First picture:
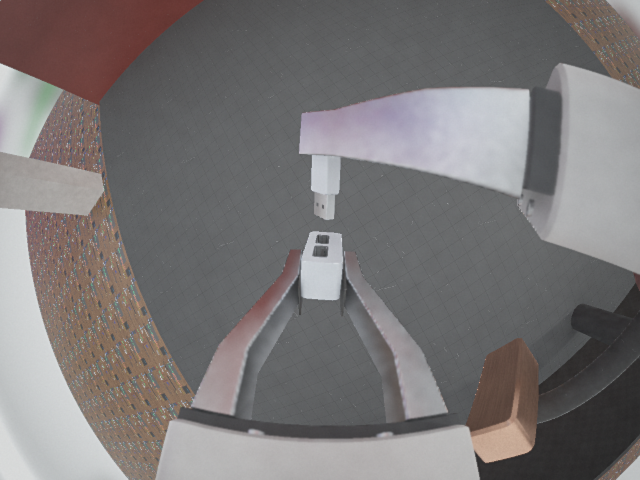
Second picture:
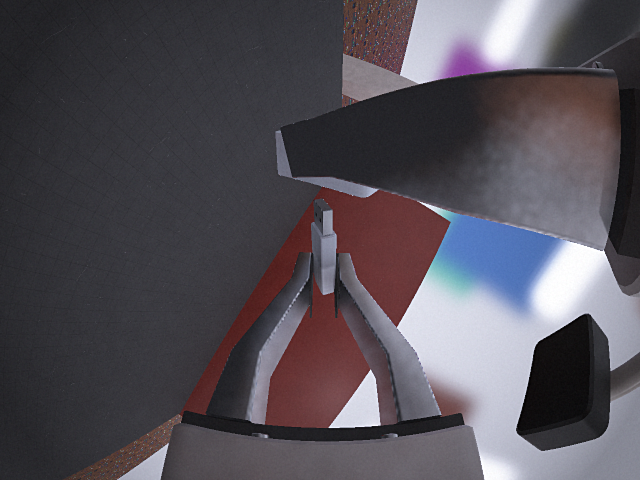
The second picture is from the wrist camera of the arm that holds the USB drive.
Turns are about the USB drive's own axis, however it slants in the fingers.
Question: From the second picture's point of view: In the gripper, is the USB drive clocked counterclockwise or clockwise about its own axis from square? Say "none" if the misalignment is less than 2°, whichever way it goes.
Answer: Counterclockwise

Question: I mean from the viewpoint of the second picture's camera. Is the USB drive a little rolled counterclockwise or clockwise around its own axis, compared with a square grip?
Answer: Counterclockwise

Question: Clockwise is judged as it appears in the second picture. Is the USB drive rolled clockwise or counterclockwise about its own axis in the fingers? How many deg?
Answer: Counterclockwise, 21°
